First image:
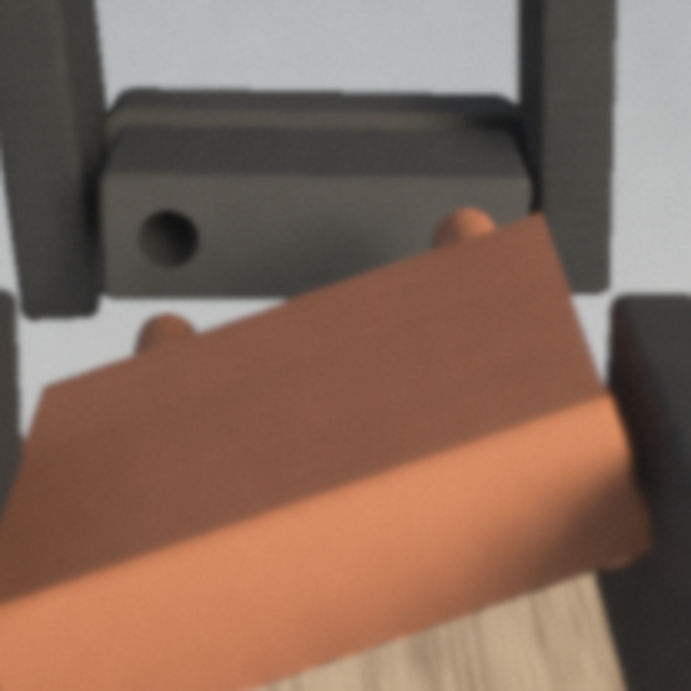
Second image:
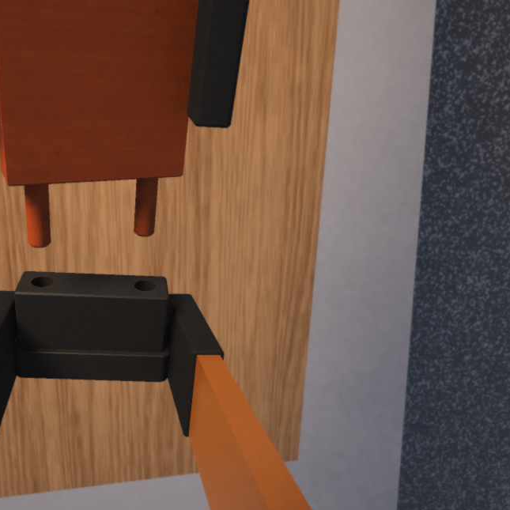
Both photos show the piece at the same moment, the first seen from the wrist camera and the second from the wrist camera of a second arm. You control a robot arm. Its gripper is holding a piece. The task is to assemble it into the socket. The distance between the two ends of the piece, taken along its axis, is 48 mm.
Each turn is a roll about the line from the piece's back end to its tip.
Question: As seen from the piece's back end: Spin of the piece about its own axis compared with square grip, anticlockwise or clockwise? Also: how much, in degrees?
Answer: Anticlockwise, 21 degrees
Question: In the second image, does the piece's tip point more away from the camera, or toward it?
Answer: Away
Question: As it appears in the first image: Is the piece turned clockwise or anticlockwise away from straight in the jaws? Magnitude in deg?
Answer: Anticlockwise, 21 degrees
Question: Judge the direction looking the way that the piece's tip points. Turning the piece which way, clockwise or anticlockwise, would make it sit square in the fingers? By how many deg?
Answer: Clockwise, 21 degrees
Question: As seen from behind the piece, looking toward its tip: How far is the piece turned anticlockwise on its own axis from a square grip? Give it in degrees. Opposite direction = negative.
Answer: +21
